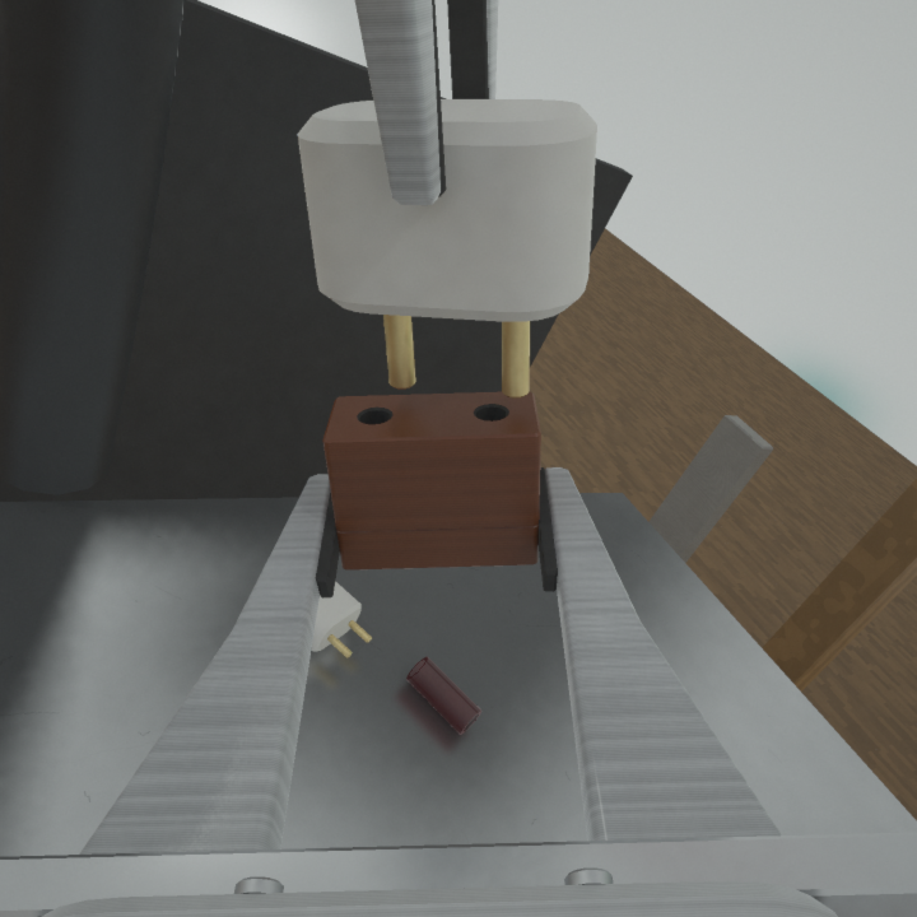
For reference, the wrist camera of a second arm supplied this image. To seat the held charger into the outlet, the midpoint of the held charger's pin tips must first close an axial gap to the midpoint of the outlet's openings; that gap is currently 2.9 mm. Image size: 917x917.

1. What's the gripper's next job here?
Twist the held charger 13° counterclockwise, as seen from its rear end. Move the held charger 4 mm left and 3 mm towards the camera. Then guide it straight in.

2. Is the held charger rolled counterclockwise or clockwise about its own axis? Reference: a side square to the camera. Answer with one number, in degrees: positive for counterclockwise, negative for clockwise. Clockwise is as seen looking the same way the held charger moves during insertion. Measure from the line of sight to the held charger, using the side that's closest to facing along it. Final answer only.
-14

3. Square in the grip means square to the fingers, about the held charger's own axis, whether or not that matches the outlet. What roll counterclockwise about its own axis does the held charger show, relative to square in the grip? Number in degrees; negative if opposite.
0

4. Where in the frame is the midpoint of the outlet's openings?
(433, 414)

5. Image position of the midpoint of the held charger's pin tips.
(458, 389)

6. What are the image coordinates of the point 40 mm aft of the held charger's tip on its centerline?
(448, 127)

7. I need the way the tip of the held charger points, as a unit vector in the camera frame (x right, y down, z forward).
[0.02, 0.86, 0.52]

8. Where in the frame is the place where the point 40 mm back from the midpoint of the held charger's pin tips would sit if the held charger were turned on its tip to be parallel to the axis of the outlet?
(447, 128)

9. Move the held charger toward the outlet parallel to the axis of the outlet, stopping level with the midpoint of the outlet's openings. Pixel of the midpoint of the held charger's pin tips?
(458, 404)
